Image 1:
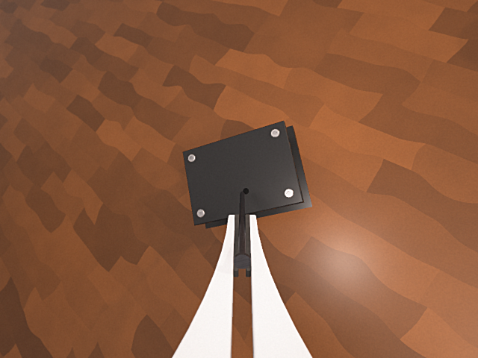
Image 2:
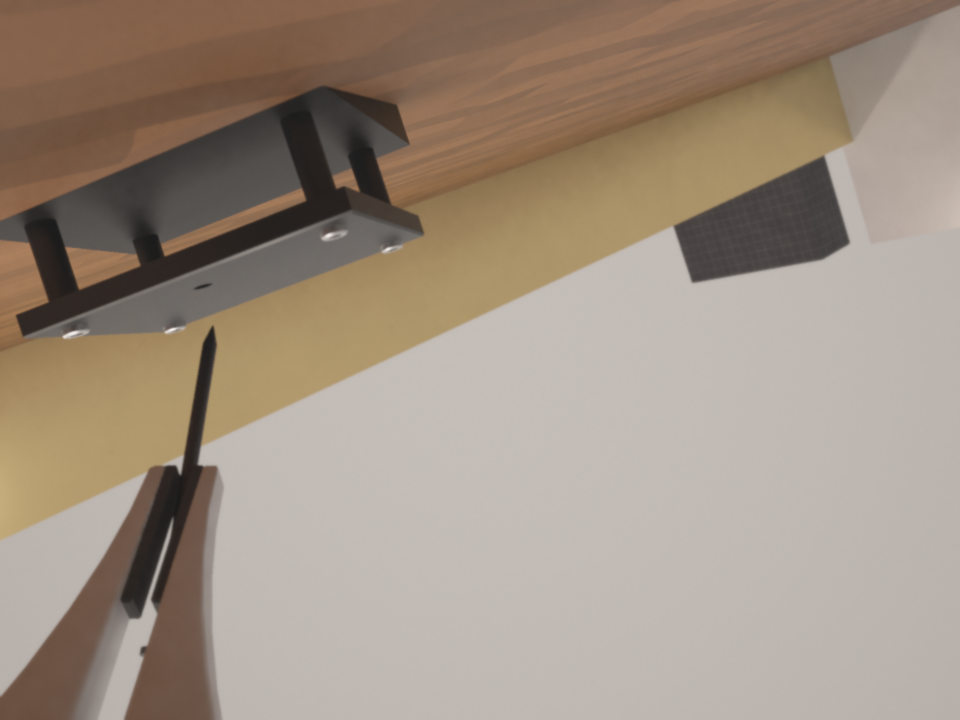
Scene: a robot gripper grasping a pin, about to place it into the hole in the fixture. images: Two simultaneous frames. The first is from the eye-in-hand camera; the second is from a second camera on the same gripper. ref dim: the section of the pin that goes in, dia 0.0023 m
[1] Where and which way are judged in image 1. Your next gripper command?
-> Tilt the pin's tail end 22 deg toward the top of the picture and 24 deg away from the viewer, pivoting on its tip. Move the pin 0.5 mm toward the top of the picture. Then guide it straight in.
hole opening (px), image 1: (245, 191)
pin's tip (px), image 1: (242, 191)
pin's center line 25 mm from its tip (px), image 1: (242, 216)
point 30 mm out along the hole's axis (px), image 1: (222, 185)
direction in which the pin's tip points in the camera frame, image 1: [0.00, -0.35, 0.94]
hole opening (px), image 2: (203, 286)
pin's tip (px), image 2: (212, 326)
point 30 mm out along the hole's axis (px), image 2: (260, 458)
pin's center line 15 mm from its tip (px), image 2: (199, 408)
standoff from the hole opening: 6.8 mm
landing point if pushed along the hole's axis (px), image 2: (199, 286)
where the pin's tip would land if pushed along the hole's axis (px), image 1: (246, 192)
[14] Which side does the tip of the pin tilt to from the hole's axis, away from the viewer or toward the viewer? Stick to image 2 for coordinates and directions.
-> away
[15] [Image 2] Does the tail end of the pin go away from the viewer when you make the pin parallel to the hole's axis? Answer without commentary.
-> yes
